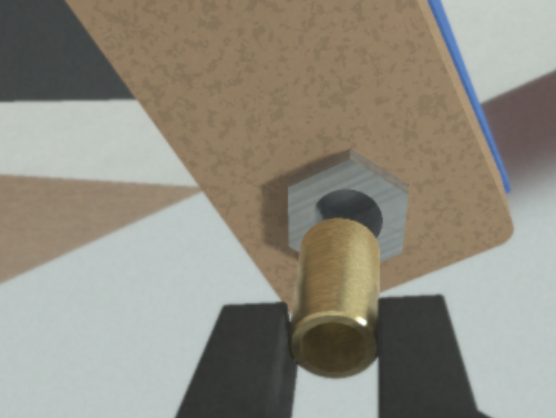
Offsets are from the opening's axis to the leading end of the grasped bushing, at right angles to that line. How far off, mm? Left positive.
0.7 mm

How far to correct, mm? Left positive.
-0.7 mm

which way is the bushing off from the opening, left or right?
left

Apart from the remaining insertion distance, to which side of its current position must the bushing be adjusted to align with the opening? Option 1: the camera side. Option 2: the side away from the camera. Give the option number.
2

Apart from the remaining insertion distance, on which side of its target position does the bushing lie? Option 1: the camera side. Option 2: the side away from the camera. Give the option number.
1

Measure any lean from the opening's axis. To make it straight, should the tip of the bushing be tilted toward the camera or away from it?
The tip should be tilted 2° away from the camera.
